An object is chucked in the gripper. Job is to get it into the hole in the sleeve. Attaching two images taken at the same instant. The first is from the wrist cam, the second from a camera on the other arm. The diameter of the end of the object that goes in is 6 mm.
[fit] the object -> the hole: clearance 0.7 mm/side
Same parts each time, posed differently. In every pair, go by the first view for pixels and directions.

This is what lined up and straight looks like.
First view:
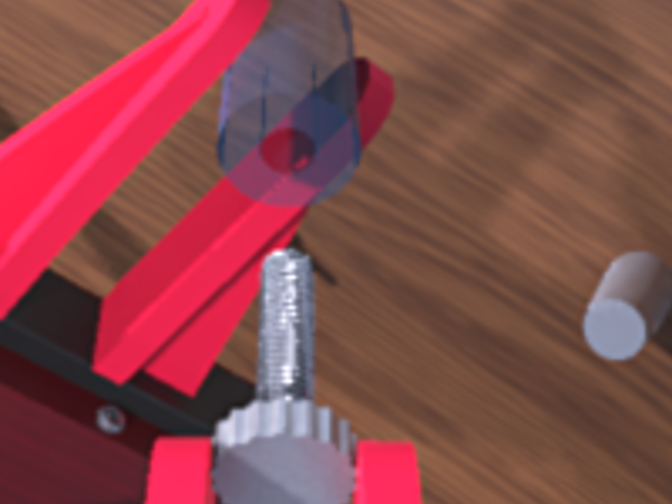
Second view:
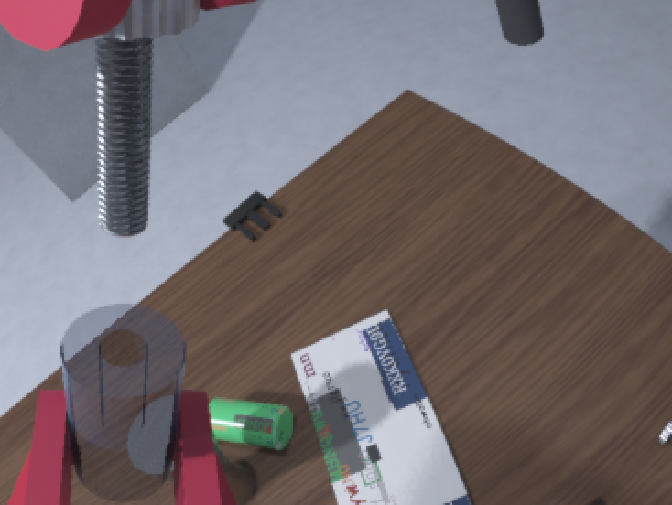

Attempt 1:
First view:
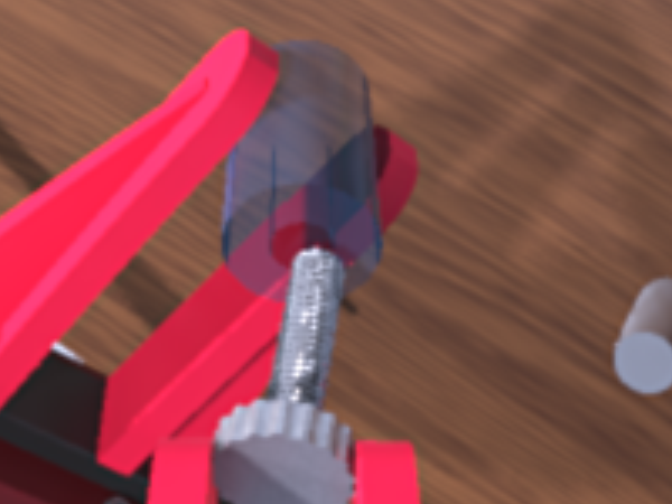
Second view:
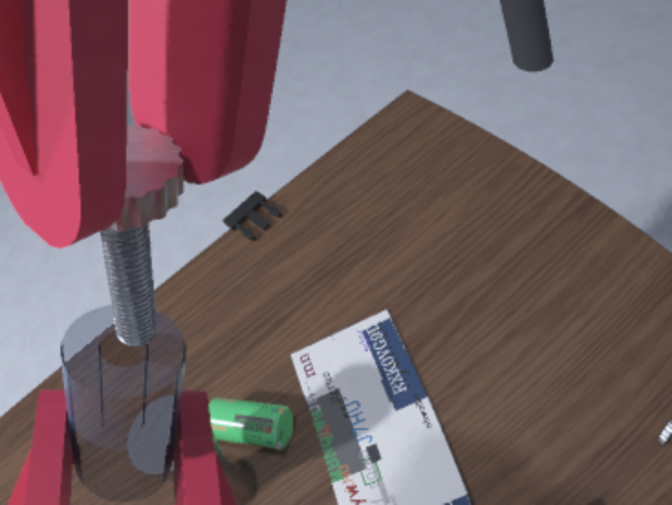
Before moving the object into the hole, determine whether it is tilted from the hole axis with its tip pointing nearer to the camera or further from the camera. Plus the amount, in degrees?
1° nearer
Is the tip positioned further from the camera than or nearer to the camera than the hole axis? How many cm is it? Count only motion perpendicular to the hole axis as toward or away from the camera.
0.07 cm further
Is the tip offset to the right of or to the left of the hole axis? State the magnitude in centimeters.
0.19 cm right
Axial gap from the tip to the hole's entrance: 0.29 cm

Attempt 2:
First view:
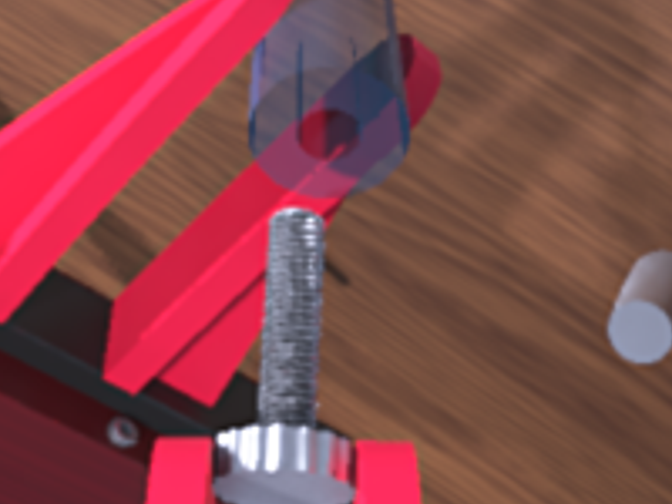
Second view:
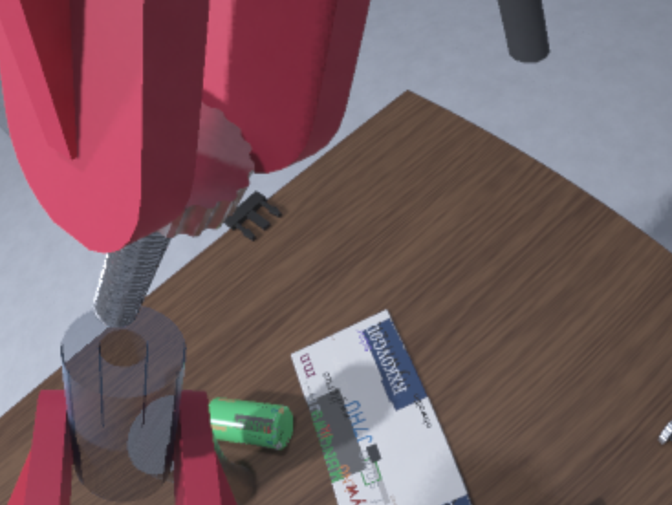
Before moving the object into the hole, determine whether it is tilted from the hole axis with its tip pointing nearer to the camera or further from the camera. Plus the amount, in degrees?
19° nearer
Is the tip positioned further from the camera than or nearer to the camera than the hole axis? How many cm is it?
0.25 cm further
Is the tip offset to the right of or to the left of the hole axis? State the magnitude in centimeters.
0.37 cm left
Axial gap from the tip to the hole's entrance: 1.24 cm

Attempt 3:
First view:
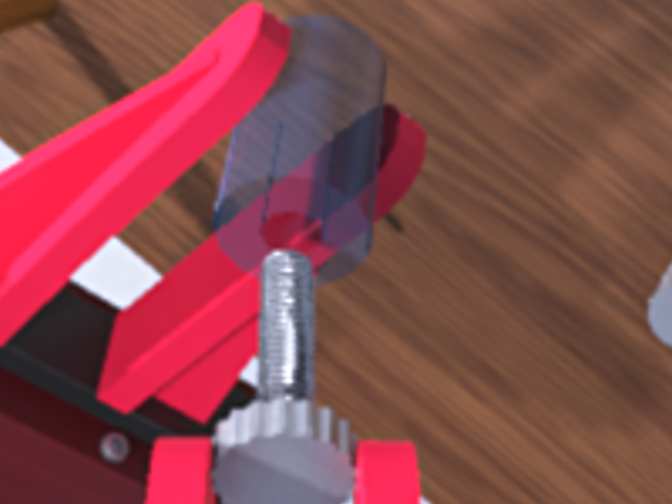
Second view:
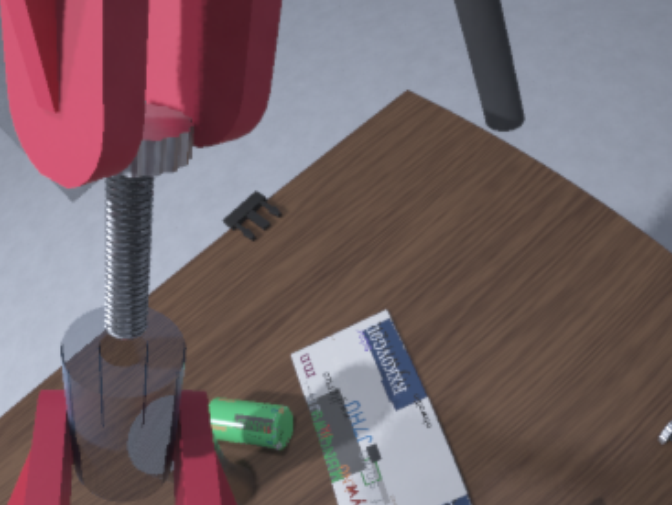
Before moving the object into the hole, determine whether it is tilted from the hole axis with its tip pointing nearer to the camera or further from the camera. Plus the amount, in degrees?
7° further
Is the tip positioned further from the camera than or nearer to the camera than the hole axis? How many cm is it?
0.07 cm further
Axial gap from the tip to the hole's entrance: 0.48 cm

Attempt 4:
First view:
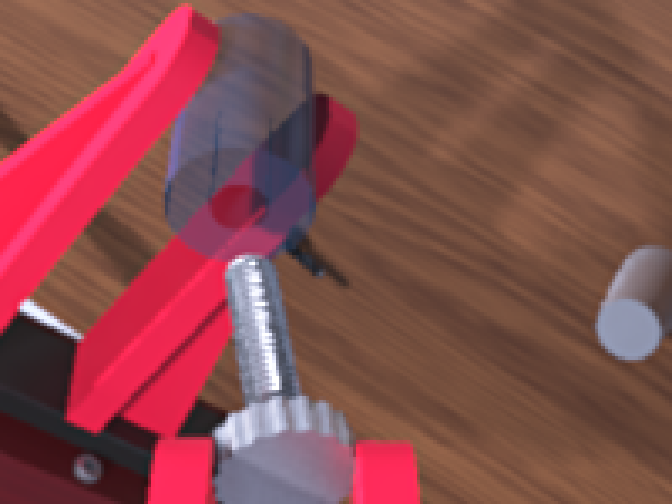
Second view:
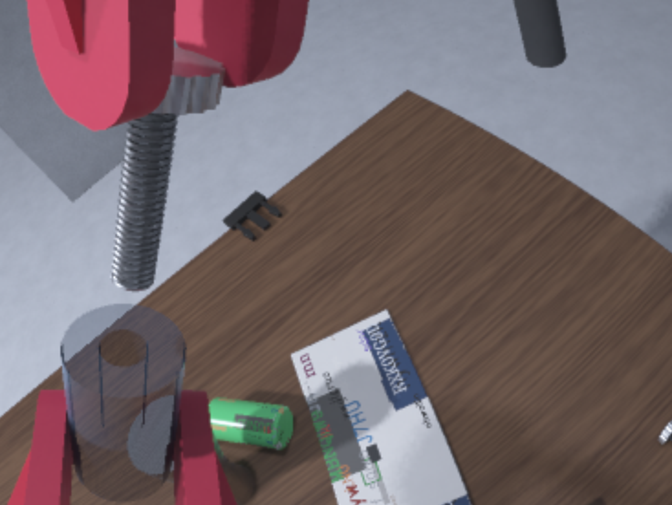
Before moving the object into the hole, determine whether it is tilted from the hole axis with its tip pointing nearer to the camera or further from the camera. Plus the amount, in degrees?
3° further
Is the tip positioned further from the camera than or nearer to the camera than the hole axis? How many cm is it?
0.05 cm nearer
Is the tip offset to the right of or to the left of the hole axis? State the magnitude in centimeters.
0.17 cm right
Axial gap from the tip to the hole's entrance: 1.22 cm
